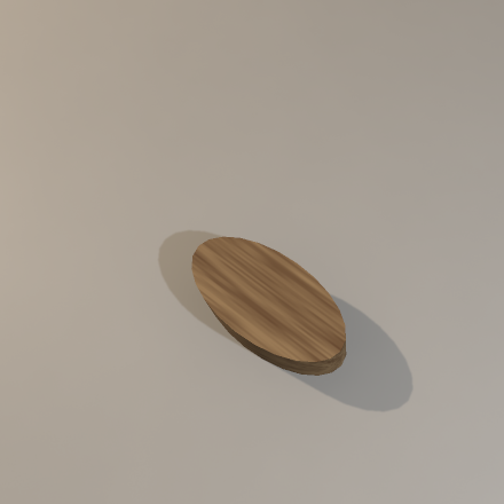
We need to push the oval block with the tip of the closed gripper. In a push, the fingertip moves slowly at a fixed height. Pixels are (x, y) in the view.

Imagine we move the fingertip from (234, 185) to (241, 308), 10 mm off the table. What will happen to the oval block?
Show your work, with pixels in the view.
In the view, it goes mostly down.
The center of mass is at (270, 306).
The push's line passes left of the center of mass.
Pushing down, left of the center of mass, turns it counterclockwise.
Answer: It slides, and turns counterclockwise by about 25° (seen from above).
